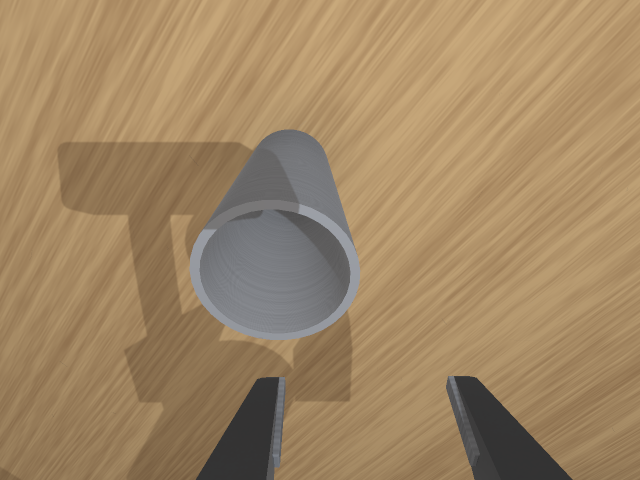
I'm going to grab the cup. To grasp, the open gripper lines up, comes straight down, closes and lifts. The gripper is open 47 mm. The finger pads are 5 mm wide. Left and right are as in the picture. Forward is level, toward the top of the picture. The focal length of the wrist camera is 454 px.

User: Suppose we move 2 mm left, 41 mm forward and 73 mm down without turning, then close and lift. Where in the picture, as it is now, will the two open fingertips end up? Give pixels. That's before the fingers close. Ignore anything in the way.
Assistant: (287, 159) and (409, 159)

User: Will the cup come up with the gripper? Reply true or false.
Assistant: false
